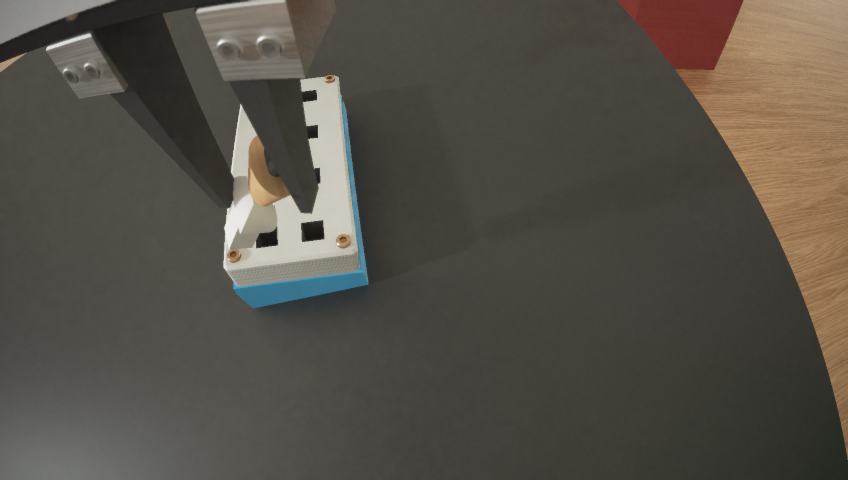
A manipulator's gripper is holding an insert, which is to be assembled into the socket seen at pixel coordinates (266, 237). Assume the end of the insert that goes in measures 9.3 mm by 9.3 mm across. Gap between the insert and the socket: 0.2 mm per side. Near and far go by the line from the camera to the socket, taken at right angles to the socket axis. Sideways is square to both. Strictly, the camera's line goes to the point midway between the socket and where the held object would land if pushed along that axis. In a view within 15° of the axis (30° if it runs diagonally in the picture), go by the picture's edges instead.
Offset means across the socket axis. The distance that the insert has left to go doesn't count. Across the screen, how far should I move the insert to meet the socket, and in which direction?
11 mm to the right
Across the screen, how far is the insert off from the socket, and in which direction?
11 mm to the left
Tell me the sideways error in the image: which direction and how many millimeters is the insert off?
Left, 11 mm
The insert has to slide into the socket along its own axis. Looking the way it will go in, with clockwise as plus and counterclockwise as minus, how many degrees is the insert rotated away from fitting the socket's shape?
-15°
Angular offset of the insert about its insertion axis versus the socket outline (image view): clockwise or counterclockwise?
counterclockwise
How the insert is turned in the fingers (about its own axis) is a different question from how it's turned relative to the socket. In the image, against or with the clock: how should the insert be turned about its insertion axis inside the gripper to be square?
with the clock
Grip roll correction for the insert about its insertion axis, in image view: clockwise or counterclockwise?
clockwise
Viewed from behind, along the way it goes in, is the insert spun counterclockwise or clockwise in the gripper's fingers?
counterclockwise
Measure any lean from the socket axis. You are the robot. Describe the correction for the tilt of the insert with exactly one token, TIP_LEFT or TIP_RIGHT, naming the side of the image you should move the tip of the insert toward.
TIP_RIGHT
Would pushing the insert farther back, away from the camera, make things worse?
No
